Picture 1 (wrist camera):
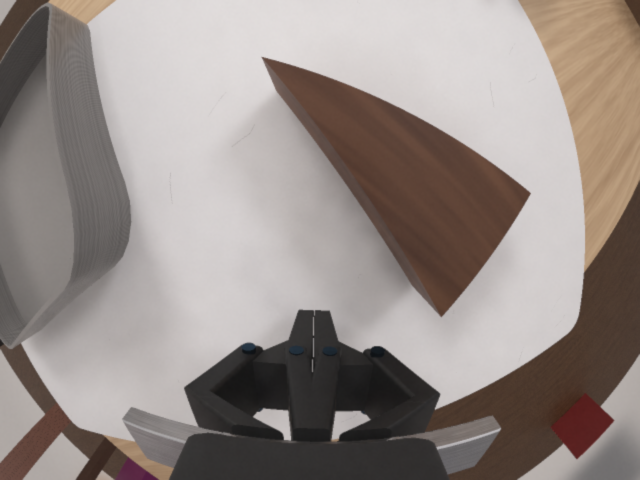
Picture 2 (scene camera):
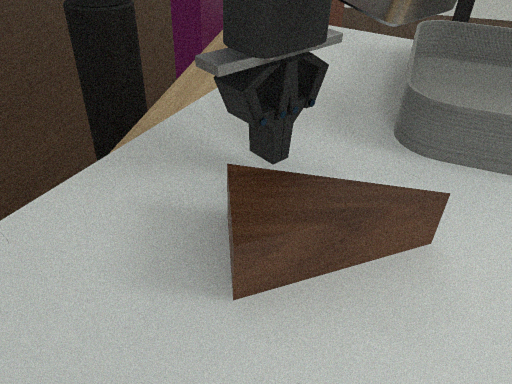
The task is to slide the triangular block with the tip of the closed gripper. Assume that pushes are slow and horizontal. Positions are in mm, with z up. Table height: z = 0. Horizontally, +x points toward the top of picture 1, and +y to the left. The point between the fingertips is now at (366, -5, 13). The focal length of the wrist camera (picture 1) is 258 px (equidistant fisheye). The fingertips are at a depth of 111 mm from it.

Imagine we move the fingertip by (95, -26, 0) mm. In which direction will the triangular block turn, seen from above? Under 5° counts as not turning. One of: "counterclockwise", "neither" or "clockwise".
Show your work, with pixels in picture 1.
The push goes from (313, 331) to (376, 110).
In picture 1, it goes mostly up.
The center of mass is at (414, 188).
The push's line passes left of the center of mass.
Pushing up, left of the center of mass, turns it clockwise.
Answer: clockwise

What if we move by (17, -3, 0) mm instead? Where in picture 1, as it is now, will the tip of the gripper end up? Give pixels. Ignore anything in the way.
(320, 297)
